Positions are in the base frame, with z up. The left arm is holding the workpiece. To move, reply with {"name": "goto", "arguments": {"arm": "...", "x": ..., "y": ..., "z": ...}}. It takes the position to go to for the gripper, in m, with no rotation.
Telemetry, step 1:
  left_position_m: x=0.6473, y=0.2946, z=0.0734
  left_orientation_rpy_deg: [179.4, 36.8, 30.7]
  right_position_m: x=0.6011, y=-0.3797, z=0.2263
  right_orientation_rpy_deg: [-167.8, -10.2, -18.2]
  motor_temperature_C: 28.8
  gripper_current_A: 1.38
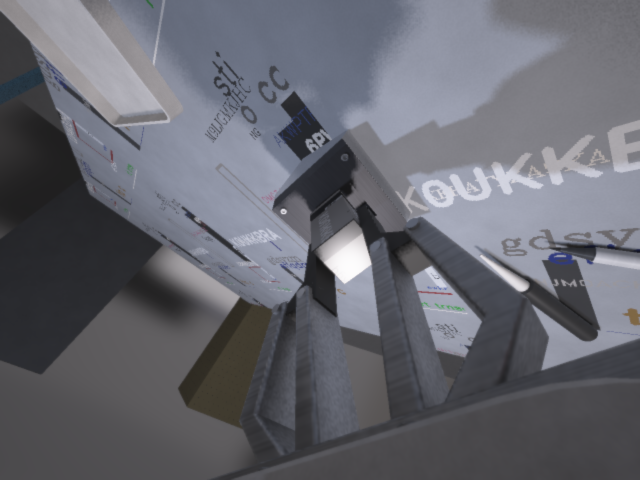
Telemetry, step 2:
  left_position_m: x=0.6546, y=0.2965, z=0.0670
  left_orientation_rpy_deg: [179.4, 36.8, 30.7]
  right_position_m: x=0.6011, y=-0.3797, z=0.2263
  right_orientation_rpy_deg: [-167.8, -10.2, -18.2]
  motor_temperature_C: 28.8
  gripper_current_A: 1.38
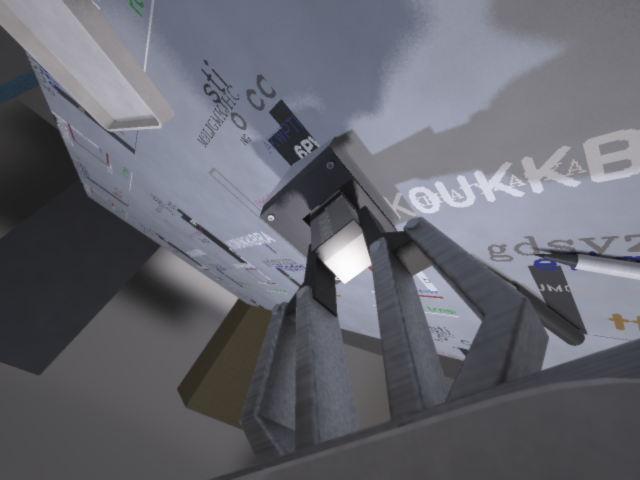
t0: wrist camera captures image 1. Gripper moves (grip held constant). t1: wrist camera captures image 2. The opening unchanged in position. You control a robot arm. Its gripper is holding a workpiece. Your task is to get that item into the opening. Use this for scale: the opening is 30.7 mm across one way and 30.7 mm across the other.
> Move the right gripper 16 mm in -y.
{"name": "goto", "arguments": {"arm": "right", "x": 0.6011, "y": -0.3957, "z": 0.2263}}

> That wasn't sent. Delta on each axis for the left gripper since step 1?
x=0.0073, y=0.0019, z=-0.0064
